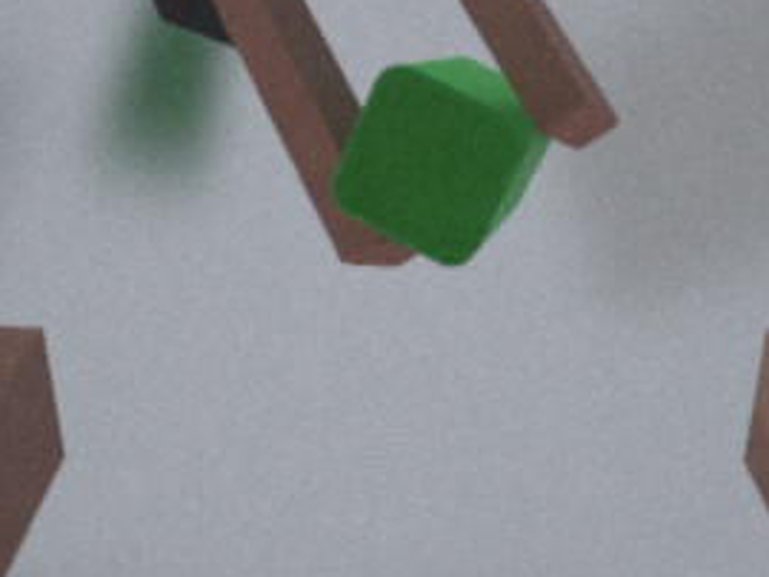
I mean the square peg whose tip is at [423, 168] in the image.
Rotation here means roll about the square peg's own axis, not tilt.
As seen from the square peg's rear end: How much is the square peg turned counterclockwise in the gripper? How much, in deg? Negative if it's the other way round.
-29
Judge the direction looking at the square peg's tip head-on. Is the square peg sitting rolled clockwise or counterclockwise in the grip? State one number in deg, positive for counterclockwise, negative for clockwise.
+29
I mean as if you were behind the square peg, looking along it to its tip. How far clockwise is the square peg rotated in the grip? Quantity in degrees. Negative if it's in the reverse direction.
+29
